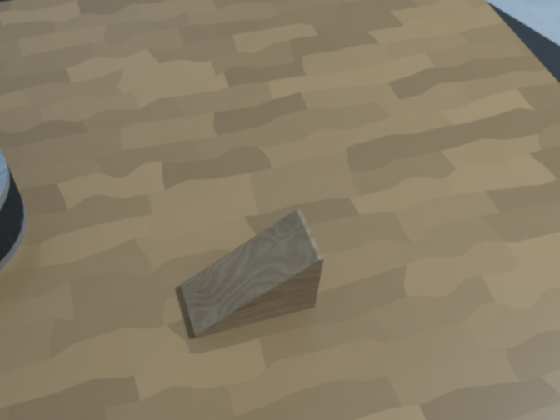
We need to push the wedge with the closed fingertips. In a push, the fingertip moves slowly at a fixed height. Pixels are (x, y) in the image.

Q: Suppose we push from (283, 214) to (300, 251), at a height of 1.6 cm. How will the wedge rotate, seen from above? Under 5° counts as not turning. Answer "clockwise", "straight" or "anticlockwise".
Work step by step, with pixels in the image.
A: In the image, it goes mostly down.
The center of mass is at (264, 277).
The push's line passes right of the center of mass.
Pushing down, right of the center of mass, turns it clockwise.
Answer: clockwise
